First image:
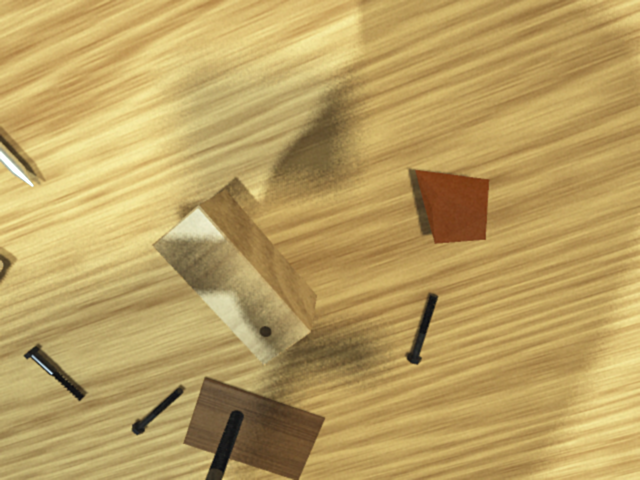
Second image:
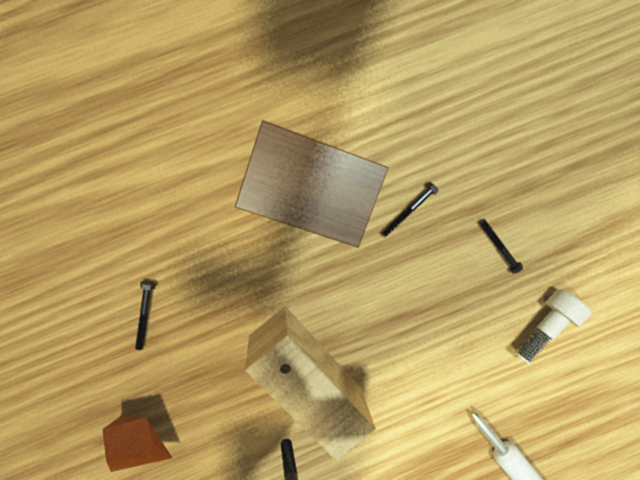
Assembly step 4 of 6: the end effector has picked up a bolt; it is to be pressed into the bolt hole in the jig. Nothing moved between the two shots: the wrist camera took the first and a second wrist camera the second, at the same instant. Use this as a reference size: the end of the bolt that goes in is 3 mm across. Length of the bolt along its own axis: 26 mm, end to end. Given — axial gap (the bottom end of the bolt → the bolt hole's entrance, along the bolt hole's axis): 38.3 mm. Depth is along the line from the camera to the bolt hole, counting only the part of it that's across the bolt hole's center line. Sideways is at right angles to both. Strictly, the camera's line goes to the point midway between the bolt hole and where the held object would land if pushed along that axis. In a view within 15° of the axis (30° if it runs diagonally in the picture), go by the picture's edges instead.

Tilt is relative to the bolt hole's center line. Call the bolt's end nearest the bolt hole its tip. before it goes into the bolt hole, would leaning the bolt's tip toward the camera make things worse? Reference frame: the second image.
no
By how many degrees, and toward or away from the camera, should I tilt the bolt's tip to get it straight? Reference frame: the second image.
8 degrees, toward the camera.
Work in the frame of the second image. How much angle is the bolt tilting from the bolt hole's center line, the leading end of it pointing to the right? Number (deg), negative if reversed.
-3
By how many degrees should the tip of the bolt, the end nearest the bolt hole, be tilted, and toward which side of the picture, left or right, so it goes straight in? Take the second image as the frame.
3° to the right
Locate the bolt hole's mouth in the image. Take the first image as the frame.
(265, 331)
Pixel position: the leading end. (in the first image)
(237, 414)
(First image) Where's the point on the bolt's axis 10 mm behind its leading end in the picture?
(223, 454)
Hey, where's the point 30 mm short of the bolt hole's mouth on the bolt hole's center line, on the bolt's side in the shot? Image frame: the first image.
(242, 391)
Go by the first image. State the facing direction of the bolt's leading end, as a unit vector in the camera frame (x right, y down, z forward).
[0.09, -0.42, 0.90]
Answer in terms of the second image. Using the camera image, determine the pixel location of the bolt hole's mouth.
(285, 368)
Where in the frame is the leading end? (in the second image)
(286, 443)
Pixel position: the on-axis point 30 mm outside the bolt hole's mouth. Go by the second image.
(288, 423)
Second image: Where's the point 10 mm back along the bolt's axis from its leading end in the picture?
(289, 466)
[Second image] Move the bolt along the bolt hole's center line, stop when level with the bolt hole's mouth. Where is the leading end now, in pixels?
(282, 369)
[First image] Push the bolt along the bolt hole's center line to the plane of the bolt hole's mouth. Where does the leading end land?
(268, 331)
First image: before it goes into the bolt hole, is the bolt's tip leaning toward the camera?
yes
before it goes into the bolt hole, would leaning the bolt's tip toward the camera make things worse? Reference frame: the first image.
yes
